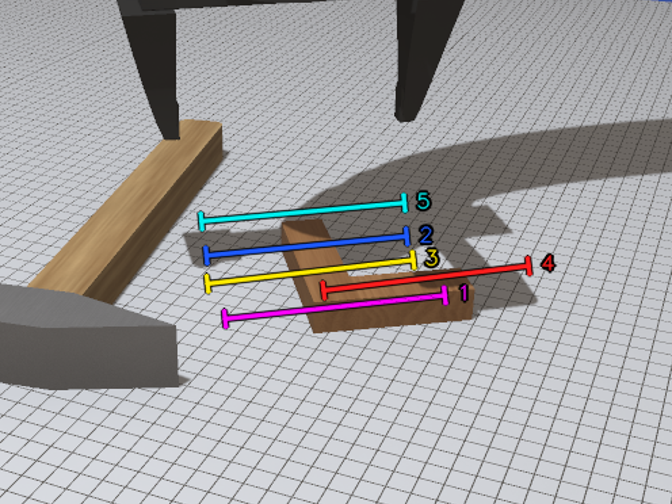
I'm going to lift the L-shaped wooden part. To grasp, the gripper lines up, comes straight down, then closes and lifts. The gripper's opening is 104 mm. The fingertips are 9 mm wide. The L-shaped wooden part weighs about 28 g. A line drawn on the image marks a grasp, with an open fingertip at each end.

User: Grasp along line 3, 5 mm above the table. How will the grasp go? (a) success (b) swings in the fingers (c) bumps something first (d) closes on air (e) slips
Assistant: a
